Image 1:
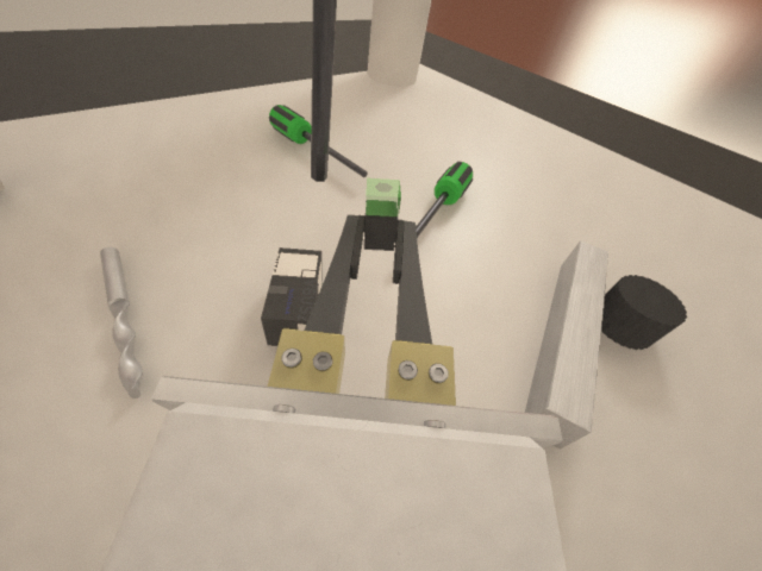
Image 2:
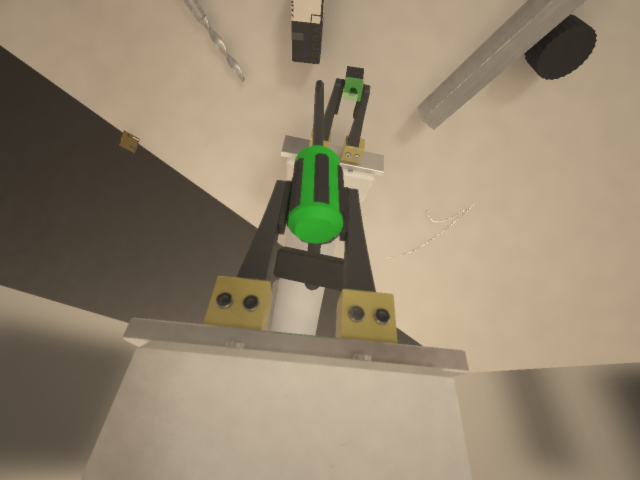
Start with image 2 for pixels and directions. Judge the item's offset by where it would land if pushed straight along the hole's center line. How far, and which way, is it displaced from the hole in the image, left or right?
22 mm left

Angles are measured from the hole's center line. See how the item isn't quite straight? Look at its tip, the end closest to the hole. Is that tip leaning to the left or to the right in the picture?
Left

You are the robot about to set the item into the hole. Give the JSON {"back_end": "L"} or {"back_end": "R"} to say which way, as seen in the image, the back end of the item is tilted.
{"back_end": "R"}

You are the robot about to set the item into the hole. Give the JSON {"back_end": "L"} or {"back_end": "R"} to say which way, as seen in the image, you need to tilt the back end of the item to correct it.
{"back_end": "L"}

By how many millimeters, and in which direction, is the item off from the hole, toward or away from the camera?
2 mm toward the camera

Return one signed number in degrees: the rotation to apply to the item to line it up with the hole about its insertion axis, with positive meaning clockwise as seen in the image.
15

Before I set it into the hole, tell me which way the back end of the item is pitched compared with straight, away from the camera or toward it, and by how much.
Toward the camera by 2°
